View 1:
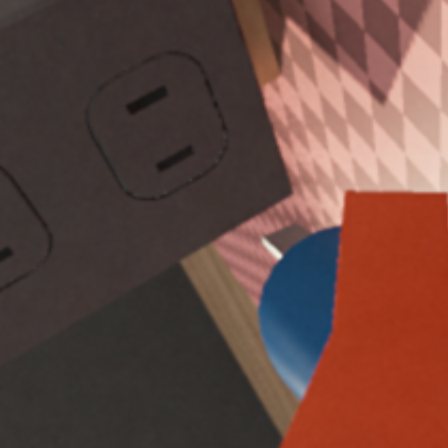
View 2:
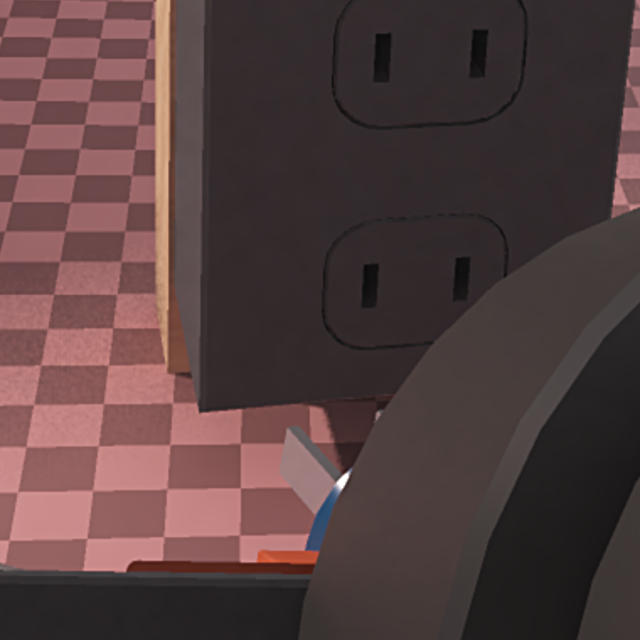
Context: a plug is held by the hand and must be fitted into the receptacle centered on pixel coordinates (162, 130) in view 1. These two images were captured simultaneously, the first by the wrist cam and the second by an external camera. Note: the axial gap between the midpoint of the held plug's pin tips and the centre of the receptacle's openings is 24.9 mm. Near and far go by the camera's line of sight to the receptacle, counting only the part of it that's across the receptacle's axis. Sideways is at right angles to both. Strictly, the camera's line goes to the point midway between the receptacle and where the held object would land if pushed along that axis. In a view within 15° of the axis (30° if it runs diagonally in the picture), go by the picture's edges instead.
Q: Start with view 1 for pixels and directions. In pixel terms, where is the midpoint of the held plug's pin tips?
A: [289, 266]

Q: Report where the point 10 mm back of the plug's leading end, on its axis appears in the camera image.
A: [315, 290]

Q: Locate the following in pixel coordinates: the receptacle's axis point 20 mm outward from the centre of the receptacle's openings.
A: [218, 200]

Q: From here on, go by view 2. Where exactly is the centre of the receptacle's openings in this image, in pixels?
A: [416, 282]

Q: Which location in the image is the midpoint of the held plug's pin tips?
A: [332, 438]

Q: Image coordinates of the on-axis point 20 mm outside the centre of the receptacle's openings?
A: [450, 366]

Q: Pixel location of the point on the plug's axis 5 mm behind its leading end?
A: [352, 461]

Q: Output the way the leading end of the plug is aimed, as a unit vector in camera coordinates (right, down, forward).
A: [-0.56, -0.36, 0.75]

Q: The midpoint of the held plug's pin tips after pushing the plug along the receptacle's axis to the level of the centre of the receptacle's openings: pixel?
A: [299, 327]

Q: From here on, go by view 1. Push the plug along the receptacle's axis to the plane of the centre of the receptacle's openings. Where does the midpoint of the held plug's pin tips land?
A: [219, 181]

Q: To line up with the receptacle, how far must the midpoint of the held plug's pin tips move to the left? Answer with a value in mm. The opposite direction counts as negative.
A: 2.2

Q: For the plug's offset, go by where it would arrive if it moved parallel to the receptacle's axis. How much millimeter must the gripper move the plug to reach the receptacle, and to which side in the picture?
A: 2.2 mm to the left

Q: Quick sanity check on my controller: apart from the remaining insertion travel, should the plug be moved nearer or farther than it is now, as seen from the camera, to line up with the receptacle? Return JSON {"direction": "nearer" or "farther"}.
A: {"direction": "nearer"}

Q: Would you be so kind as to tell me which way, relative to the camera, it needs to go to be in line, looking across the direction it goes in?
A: Toward the camera

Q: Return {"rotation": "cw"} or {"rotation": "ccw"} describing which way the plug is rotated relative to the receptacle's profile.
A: {"rotation": "cw"}

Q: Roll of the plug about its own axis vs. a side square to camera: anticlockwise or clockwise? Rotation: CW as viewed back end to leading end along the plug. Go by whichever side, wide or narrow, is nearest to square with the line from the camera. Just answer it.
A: clockwise

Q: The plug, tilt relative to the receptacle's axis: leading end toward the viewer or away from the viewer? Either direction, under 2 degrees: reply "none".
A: away

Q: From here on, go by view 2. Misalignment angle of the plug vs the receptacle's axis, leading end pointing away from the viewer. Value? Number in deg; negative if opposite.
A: -6

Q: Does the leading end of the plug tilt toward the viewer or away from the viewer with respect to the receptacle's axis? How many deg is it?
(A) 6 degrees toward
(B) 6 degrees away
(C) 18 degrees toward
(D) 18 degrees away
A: A

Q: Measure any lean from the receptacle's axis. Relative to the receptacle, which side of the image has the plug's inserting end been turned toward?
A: Left

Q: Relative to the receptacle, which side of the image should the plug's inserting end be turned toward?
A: Right
